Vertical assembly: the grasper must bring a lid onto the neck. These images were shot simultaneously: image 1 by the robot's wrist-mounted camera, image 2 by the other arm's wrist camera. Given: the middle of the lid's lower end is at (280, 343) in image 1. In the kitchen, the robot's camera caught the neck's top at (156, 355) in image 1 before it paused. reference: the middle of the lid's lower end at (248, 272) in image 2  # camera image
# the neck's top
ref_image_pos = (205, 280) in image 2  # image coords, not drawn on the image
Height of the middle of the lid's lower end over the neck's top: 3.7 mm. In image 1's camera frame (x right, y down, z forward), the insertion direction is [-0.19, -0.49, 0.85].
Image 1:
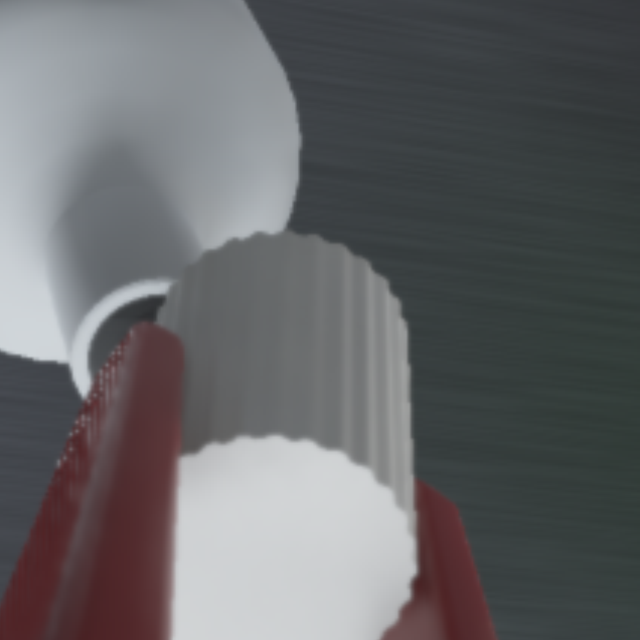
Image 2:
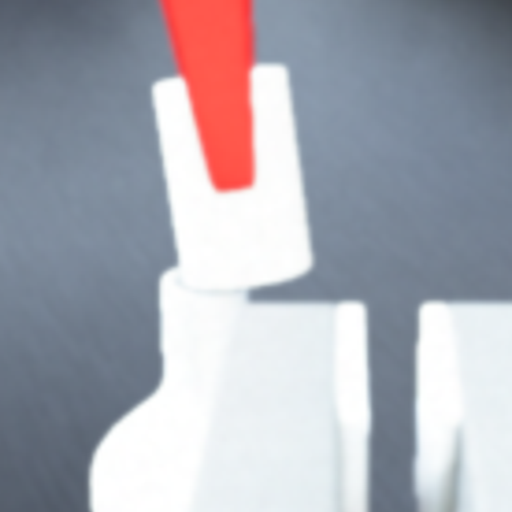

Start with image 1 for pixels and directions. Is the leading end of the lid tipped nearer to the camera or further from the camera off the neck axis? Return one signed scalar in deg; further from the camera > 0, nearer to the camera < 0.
5.5
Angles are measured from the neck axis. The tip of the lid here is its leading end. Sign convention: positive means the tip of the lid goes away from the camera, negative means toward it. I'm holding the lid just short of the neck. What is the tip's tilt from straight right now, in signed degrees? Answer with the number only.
5.5
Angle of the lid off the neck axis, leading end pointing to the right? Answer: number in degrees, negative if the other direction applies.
13.2
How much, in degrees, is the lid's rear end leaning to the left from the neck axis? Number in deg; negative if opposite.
13.2
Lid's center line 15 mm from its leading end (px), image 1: (274, 449)
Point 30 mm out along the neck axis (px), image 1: (239, 585)
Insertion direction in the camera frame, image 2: [-0.01, 0.88, 0.48]
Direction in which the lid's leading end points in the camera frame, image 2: [0.13, 0.95, 0.28]
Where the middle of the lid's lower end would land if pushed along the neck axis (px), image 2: (248, 296)
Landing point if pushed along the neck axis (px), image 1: (269, 318)
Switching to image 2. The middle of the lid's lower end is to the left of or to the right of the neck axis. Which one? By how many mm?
6.5 mm right
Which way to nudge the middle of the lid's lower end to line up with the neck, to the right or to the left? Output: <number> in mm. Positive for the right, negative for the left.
-6.5
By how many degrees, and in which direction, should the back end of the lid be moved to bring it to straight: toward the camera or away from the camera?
12.5°, toward the camera
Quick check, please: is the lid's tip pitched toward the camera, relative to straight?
Yes
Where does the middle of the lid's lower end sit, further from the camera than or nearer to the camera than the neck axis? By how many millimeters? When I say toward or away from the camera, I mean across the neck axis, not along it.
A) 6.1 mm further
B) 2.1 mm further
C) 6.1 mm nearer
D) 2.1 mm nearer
C
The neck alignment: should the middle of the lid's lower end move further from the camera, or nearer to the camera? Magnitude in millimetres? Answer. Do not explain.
6.1 mm further
